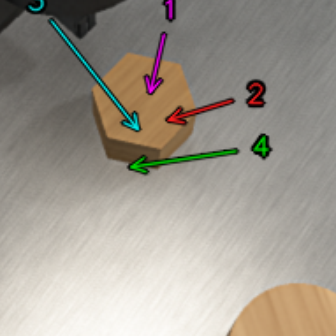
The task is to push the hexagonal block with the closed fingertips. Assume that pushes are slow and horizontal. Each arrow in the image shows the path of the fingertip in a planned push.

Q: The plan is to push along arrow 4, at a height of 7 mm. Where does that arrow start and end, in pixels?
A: From (236, 151) to (131, 167)

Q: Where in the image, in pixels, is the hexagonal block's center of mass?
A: (143, 111)

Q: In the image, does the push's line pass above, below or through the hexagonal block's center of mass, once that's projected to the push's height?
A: Below it

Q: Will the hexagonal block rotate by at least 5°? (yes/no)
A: yes
